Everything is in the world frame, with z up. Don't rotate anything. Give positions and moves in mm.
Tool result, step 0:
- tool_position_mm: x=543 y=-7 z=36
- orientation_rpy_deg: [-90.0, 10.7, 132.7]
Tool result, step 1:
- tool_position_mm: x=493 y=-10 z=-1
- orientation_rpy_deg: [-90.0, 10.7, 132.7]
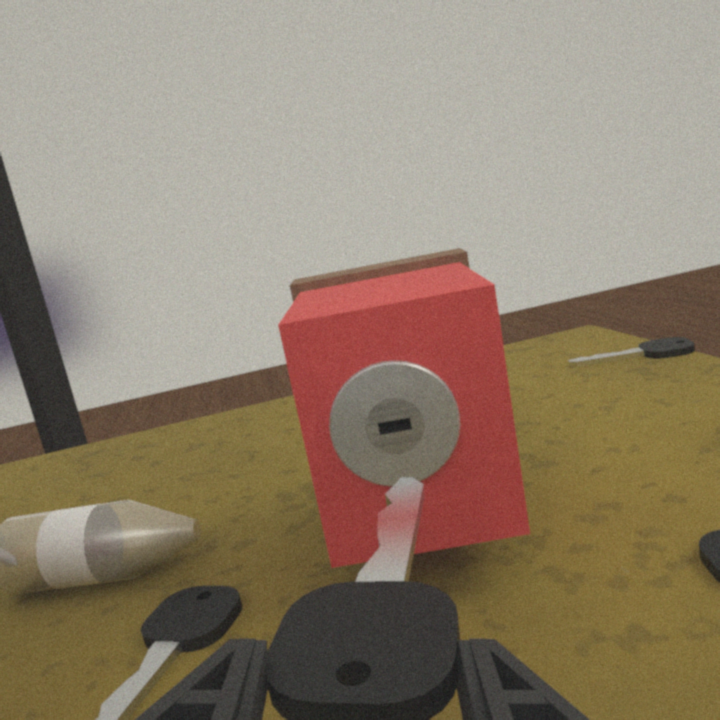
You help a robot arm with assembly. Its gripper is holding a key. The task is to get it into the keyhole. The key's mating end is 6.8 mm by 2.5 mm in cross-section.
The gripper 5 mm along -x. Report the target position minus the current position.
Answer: x=-5 y=0 z=0
